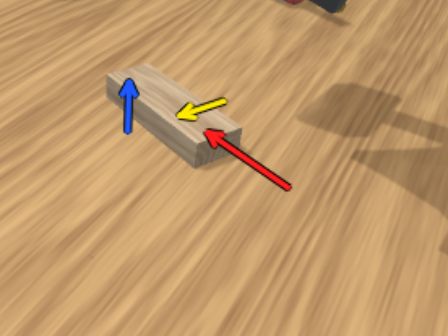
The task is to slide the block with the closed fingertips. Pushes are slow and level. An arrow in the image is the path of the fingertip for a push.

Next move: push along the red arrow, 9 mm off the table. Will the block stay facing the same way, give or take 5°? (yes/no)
yes
